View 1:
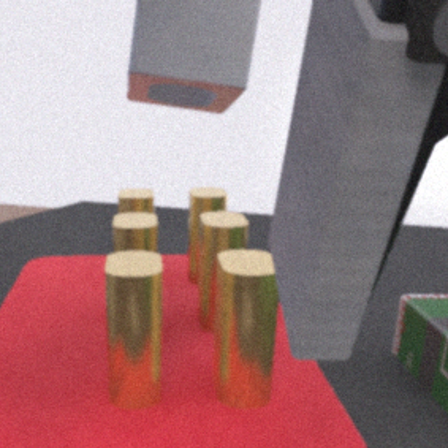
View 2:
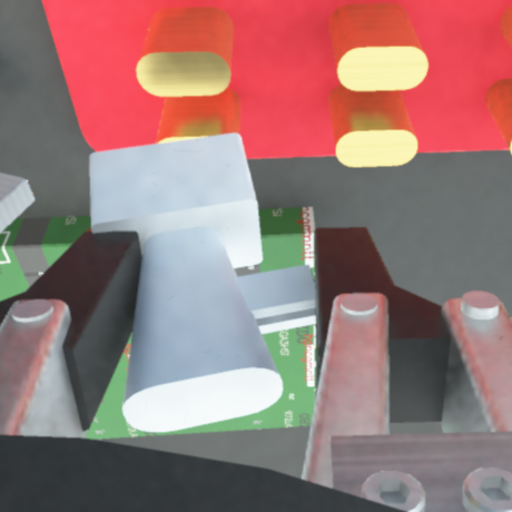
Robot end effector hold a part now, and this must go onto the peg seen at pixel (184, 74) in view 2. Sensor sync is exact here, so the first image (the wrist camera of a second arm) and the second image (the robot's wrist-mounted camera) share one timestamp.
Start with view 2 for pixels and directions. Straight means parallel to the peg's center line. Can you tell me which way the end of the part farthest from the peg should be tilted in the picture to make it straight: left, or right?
Left
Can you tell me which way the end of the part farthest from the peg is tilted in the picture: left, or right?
Right
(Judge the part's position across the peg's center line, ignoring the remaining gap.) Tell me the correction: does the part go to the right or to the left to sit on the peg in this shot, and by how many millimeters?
To the left, 1 millimeter
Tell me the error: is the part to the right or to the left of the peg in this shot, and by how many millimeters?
To the right, 1 millimeter
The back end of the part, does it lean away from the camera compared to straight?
Yes
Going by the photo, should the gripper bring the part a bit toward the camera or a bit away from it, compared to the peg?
A bit toward the camera, 8 mm.
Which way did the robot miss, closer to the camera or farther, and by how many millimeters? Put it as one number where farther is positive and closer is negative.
+8 mm
